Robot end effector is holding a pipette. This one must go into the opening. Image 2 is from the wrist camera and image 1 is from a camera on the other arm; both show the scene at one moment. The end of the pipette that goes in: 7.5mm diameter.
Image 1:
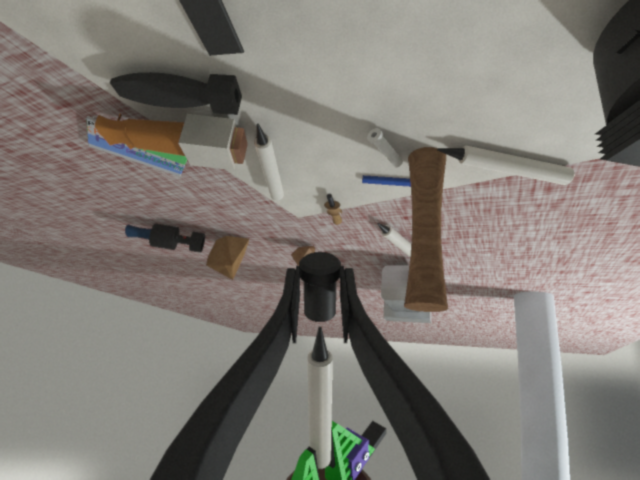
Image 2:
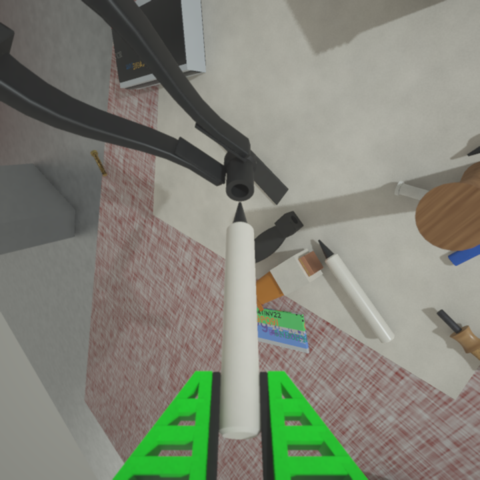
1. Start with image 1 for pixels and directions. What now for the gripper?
It's lined up and straight, so guide it straight in.
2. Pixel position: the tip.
[320, 327]
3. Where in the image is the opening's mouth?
[320, 311]
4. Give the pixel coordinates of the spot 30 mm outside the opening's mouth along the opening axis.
[320, 366]
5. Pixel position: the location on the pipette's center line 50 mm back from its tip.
[320, 409]
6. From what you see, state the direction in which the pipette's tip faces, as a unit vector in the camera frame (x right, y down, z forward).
[0.00, -0.89, -0.46]
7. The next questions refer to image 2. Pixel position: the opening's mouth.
[240, 190]
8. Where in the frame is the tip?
[240, 203]
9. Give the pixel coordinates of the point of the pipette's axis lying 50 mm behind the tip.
[240, 305]
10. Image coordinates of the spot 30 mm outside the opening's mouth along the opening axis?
[240, 241]
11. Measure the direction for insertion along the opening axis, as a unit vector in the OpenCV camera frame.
[0.00, -0.75, 0.66]
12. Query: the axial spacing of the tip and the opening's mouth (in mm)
8 mm
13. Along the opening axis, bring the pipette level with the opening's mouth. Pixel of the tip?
[240, 190]
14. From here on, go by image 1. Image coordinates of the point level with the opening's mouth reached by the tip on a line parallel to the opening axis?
[320, 311]
